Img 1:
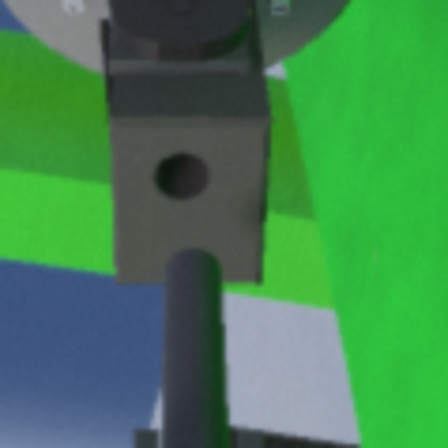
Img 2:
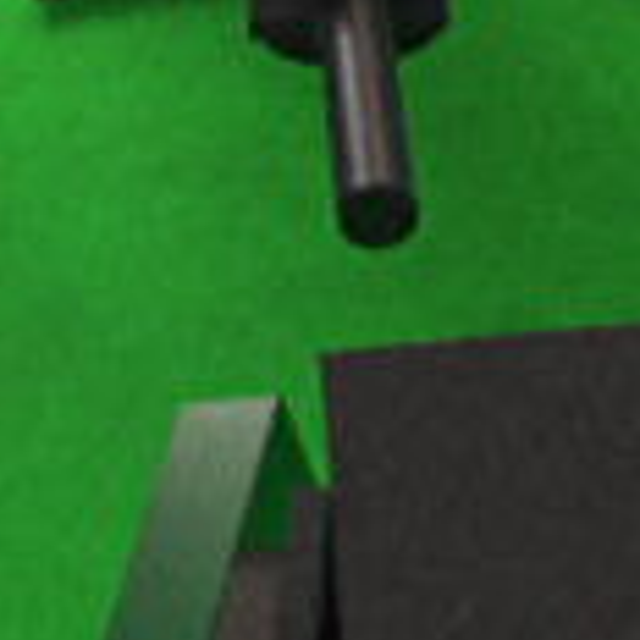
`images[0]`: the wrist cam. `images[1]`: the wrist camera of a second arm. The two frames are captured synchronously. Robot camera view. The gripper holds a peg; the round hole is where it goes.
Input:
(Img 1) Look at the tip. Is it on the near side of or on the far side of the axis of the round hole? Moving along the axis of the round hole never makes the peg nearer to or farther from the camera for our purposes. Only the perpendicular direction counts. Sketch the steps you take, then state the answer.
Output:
Img 1: tip at [193, 269], round hole at [182, 177]
Img 2: tip at [378, 221], round hole at [453, 434]
Let g be the gap along the axis, d the offset away from img 1's camera, and s the offset to the right in img 1
s ≈ 1.2 mm
In img 1 it looks 11.2 mm out along the axis: 0.51 g + 0.86 d - 0.01 s = 11.2
In img 2 it looks 18.6 mm out along the axis: 0.69 g - 0.08 d - 0.72 s = 18.6
Solving: g = 27.8 mm, d = -3.5 mm
Final answer: Near side

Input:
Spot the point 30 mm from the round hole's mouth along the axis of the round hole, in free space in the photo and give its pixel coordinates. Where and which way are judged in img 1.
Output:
[183, 303]

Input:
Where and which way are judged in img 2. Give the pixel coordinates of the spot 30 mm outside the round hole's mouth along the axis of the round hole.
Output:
[415, 191]

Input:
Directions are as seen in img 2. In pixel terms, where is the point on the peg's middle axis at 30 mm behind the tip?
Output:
[355, 37]

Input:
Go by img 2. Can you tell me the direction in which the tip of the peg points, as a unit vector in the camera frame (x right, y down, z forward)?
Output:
[0.13, 0.78, -0.62]

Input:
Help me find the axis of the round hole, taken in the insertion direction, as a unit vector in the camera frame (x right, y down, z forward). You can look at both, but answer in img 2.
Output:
[0.13, 0.78, -0.62]

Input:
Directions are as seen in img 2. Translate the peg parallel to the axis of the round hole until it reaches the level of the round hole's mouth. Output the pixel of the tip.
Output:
[408, 449]

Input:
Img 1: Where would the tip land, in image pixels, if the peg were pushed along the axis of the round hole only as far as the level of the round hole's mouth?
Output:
[190, 157]

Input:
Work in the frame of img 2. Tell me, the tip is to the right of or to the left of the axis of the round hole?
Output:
Left

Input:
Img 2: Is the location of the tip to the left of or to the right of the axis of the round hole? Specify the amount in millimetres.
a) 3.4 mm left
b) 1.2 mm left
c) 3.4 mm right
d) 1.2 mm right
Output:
a
